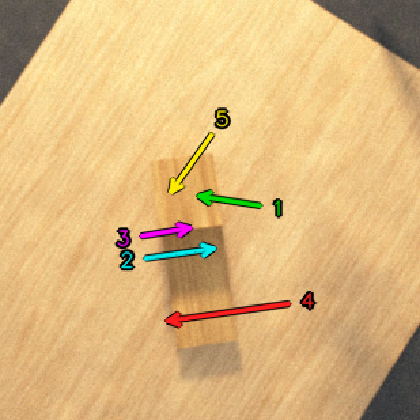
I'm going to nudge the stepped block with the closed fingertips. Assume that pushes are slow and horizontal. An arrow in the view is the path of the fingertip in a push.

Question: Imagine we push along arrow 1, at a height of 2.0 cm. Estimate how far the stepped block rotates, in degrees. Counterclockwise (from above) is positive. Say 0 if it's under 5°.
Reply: 12
